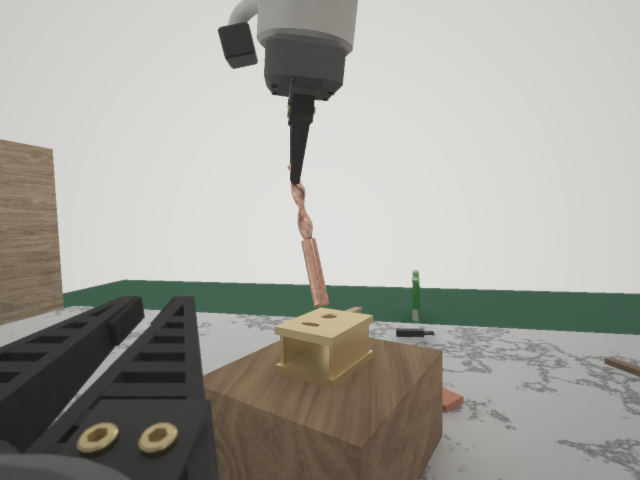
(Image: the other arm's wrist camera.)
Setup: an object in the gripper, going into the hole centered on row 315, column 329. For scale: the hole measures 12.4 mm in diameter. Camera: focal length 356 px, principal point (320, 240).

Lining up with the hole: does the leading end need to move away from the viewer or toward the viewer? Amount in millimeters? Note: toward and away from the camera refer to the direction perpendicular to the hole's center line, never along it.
Hard to tell from this view: probably between 16.0 mm away and 29.0 mm away. A closer look or another angle would help.

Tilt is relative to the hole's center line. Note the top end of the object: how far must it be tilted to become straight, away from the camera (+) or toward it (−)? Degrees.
-16°

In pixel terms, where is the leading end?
(321, 305)

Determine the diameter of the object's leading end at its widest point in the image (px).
12

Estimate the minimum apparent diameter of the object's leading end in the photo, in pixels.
1

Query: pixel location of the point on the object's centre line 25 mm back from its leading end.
(315, 272)

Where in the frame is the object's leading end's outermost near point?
(321, 305)

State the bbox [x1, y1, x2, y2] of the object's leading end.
[315, 304, 327, 306]

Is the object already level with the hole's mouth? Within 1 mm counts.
no

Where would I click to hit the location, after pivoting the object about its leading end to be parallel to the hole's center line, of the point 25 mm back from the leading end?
(321, 271)
